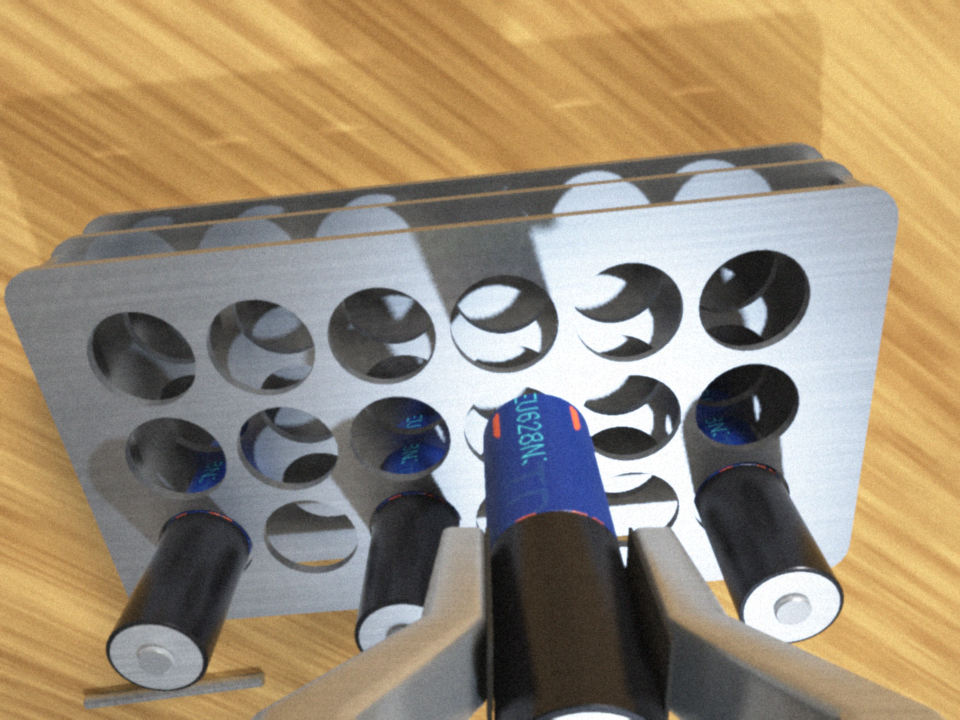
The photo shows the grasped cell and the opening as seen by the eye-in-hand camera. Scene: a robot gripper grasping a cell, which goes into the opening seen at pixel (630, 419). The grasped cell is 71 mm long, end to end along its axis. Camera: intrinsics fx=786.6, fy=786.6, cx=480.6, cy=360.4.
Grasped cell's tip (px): (536, 438)
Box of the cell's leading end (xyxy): [482, 392, 589, 481]
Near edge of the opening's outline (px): (621, 376)
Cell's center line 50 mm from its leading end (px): (565, 635)
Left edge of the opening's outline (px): (579, 430)
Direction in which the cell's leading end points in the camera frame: [-0.02, -0.47, 0.88]
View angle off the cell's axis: 34°
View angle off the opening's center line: 34°
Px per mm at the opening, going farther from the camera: 3.7
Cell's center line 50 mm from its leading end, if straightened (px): (560, 636)
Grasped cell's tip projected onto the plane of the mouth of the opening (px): (529, 386)
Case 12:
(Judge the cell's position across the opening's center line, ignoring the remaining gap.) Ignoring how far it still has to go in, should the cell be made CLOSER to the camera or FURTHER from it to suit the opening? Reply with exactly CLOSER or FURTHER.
FURTHER
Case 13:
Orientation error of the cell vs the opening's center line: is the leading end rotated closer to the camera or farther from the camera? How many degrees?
0°
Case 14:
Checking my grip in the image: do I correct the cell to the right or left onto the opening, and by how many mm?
Right, 20 mm
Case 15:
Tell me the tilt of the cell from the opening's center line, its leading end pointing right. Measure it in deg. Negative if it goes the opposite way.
-1
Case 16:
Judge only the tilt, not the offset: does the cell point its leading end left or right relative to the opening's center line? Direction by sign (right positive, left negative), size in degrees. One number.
-1
